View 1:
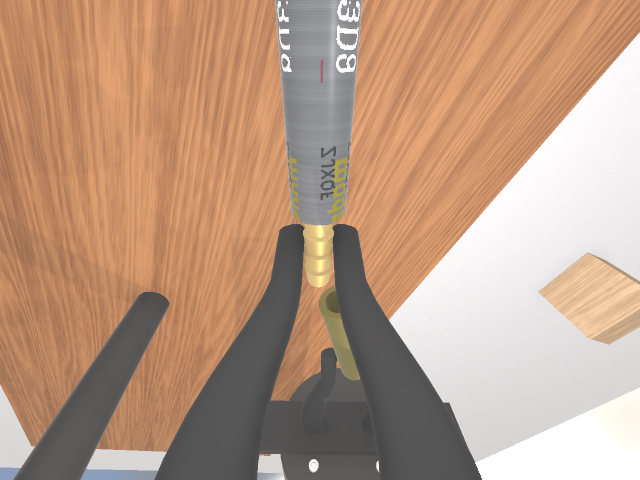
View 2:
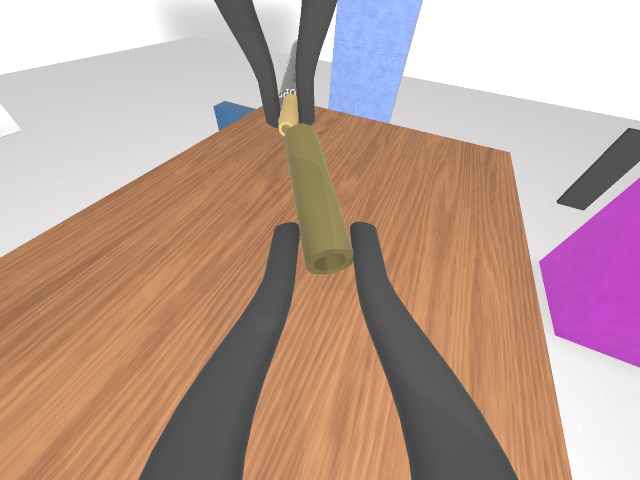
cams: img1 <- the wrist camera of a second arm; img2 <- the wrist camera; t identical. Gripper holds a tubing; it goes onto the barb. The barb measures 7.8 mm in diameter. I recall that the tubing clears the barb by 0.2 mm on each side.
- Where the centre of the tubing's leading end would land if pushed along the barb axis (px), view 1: (339, 281)
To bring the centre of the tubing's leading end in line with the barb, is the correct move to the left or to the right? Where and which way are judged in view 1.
Left
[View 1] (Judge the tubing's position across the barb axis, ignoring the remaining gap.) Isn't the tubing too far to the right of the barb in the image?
Yes
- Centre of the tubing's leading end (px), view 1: (338, 301)
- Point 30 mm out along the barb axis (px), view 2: (277, 177)
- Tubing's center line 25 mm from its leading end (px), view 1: (347, 337)
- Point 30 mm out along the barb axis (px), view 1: (318, 335)
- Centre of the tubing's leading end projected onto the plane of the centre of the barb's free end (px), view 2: (302, 127)
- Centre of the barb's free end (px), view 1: (318, 279)
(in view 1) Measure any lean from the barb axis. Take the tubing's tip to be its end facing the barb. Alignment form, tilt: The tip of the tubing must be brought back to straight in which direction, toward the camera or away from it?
The tip must be brought back 5° away from the camera.
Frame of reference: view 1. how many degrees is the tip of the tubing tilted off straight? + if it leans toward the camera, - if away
+5°
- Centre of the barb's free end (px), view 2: (286, 129)
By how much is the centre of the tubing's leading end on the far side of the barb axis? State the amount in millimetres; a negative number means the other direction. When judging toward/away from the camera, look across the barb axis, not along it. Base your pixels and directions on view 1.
-1
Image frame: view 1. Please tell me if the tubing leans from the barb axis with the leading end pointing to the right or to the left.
Left
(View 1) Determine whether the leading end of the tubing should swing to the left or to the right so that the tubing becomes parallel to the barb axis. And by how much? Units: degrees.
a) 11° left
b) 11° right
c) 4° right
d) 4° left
b
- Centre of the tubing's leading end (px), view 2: (300, 139)
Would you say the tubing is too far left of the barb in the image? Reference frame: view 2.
No
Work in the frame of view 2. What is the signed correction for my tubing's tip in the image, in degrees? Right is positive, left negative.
12°
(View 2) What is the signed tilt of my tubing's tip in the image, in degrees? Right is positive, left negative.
-12°
